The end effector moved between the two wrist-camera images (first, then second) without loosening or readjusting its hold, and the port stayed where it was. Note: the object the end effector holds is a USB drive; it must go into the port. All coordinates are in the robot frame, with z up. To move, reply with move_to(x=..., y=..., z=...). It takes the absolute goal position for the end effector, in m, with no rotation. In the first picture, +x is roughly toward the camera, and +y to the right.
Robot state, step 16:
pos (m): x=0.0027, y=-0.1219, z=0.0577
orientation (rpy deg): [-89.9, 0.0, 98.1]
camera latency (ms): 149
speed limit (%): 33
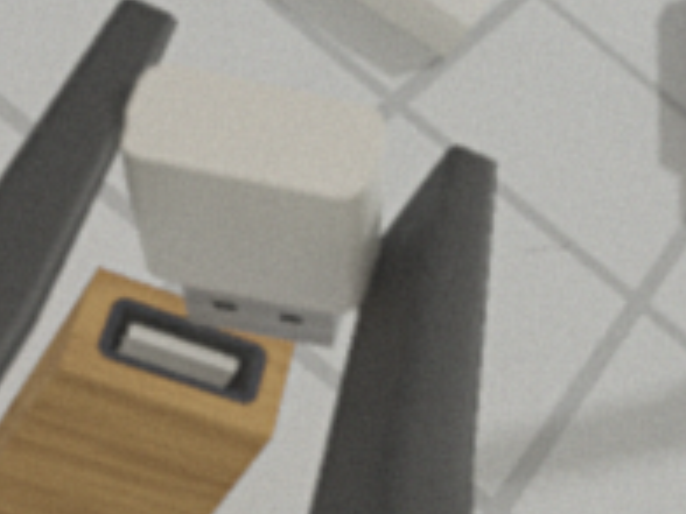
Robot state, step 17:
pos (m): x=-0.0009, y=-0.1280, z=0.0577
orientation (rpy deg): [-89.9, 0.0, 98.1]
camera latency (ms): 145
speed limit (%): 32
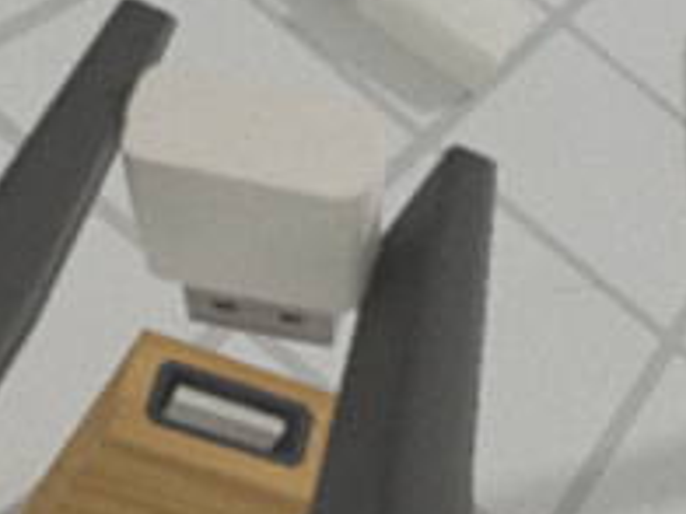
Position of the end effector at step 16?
x=0.0027, y=-0.1219, z=0.0577
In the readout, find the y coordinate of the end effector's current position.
-0.1280
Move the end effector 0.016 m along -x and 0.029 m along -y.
move_to(x=-0.0169, y=-0.1570, z=0.0577)
